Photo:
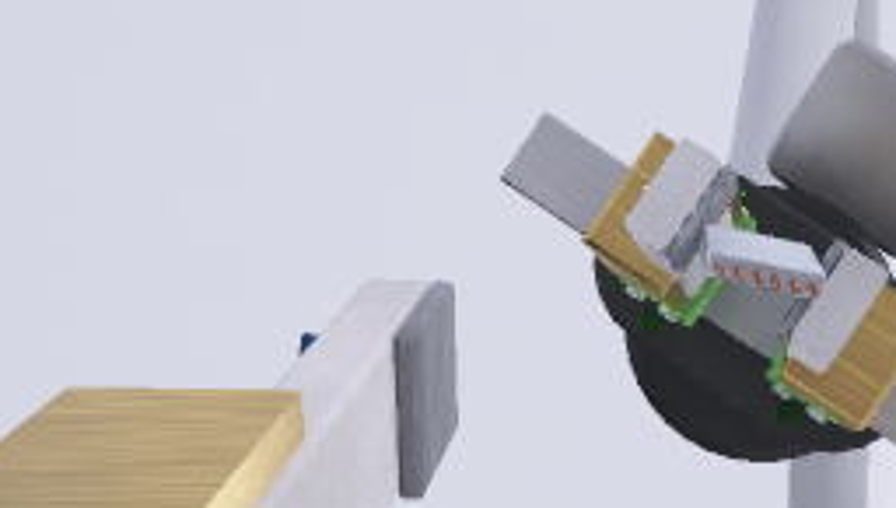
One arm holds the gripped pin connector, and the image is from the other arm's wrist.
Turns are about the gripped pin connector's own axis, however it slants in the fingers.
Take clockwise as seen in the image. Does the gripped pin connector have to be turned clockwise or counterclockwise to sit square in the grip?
clockwise
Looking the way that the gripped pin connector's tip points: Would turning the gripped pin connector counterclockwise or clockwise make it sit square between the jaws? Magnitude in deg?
counterclockwise, 20°
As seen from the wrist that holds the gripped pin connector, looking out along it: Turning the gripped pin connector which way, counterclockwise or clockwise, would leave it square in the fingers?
counterclockwise
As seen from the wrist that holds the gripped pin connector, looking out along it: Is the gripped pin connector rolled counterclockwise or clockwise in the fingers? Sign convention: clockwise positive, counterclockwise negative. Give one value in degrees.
+20
